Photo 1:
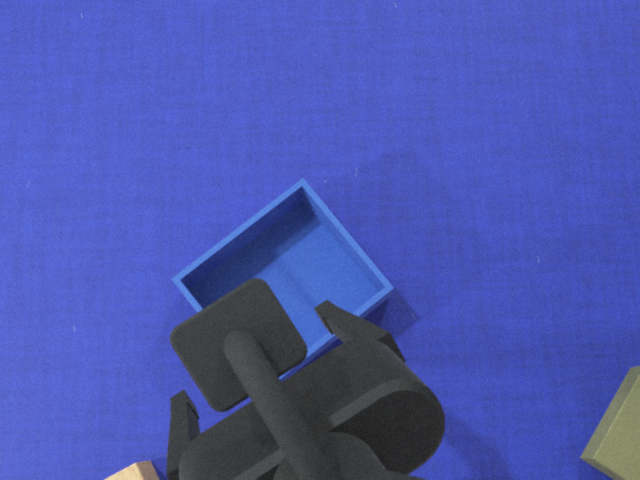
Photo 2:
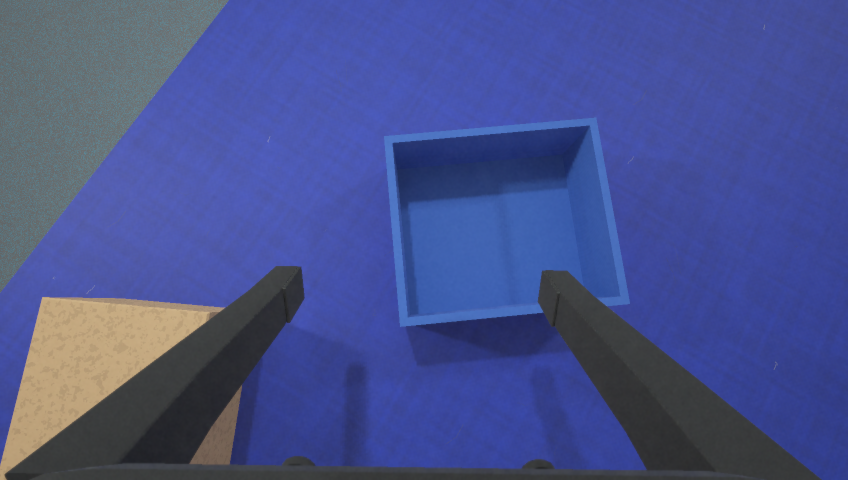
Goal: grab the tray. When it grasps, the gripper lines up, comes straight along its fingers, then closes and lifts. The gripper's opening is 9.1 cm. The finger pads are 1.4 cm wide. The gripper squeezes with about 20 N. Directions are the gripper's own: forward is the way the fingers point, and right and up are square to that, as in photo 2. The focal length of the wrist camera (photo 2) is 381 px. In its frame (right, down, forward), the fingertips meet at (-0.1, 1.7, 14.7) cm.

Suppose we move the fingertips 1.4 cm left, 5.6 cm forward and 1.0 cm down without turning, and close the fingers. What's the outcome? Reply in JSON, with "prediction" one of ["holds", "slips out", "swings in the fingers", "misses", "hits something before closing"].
{"prediction": "holds"}

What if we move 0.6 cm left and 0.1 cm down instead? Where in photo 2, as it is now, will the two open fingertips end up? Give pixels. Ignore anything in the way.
(287, 285) and (523, 289)

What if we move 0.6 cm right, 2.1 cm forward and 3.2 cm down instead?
(335, 323) and (531, 326)
